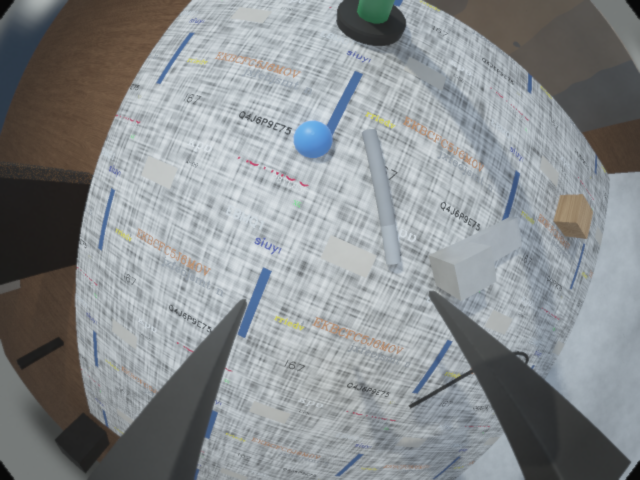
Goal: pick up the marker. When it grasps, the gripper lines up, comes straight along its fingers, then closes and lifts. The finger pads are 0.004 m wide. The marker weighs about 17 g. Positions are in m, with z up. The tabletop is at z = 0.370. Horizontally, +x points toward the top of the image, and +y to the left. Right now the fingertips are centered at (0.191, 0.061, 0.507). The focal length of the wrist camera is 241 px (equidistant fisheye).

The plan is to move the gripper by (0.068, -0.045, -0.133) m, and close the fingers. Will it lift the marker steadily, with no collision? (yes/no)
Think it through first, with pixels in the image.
Open fingertips: (326, 190) and (413, 190)
Their height above the table: 0.004 m
Way in: clear.
The fingers overlap it by 0.013 m from their tips.
Width at the pads: 0.016 m
Once gripped, the pads press on it about 10° from head-on.
Weight: about 17 g
Center of mass: (382, 196)
The pads can hold that.
Answer: yes

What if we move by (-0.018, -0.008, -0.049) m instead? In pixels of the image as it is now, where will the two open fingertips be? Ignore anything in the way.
(277, 301) and (407, 295)

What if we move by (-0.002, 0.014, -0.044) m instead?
(245, 280) and (382, 276)

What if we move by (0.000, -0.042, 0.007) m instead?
(331, 308) and (495, 290)

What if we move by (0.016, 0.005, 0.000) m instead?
(235, 270) and (423, 263)

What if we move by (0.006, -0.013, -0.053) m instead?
(284, 268) and (413, 263)

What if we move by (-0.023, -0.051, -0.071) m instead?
(337, 298) and (443, 289)

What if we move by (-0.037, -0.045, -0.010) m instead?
(334, 354) and (473, 335)
